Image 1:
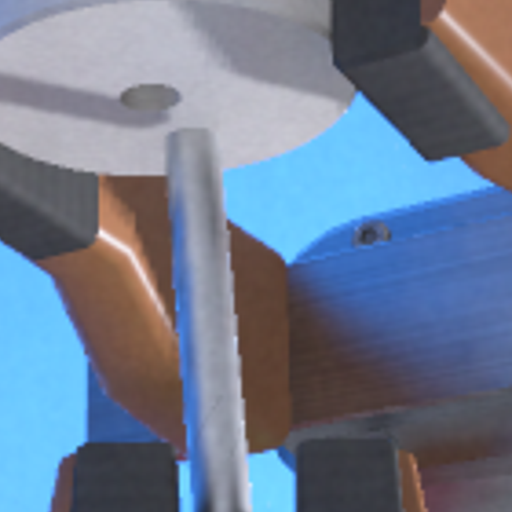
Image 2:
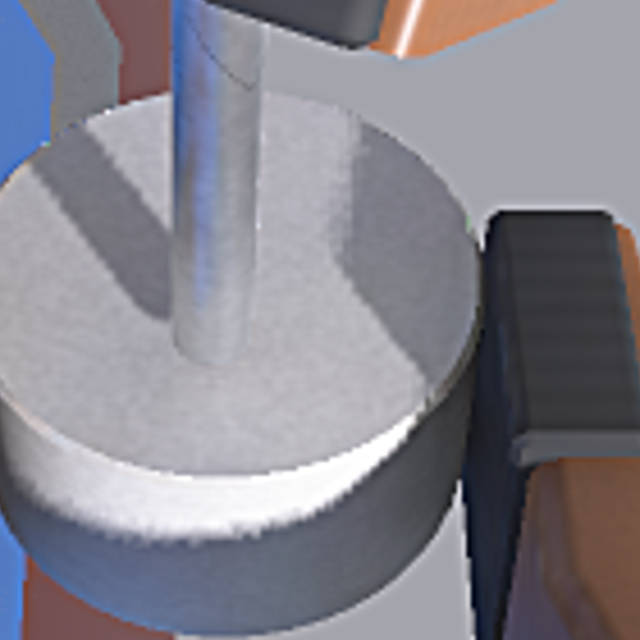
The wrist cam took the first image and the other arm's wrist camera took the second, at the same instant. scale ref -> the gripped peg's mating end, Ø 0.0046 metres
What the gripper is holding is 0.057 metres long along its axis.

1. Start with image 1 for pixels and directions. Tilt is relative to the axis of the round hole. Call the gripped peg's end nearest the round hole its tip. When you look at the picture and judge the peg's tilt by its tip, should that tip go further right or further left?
The tip should go further right.

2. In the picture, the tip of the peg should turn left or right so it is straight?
right

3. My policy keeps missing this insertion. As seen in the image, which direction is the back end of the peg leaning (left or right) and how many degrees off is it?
Right, 2.4 degrees

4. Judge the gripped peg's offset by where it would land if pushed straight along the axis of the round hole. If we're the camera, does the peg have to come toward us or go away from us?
toward us

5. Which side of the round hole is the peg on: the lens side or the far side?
the far side

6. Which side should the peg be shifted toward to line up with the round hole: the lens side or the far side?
the lens side

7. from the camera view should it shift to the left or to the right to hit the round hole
to the left

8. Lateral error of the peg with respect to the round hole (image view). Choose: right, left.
Right

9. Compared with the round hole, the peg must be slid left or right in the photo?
Left
